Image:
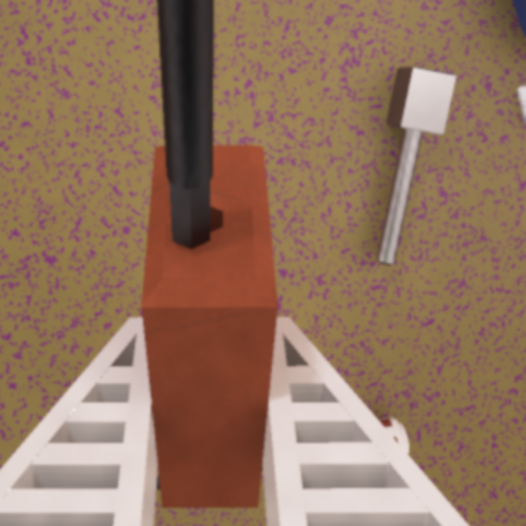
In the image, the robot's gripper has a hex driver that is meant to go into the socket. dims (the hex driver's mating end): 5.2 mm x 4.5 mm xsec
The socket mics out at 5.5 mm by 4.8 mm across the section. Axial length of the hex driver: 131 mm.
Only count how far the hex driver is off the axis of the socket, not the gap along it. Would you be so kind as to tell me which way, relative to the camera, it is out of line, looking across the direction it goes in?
Toward the camera
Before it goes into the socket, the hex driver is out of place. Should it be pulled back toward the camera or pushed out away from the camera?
Pushed out
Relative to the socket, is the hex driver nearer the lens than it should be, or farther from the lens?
Nearer
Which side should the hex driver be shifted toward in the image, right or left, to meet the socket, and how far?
Right, 2 mm
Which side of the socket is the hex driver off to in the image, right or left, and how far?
Left, 2 mm
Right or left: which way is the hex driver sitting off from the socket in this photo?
left
